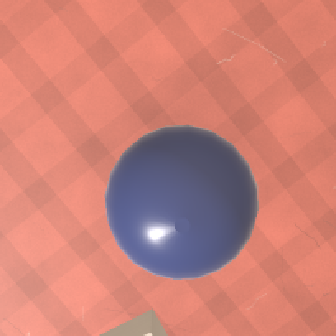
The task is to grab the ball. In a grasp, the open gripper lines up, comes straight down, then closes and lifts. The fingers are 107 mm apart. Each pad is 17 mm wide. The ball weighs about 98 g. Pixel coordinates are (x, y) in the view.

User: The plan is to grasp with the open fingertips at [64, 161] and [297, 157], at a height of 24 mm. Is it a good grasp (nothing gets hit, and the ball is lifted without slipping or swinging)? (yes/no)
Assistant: yes
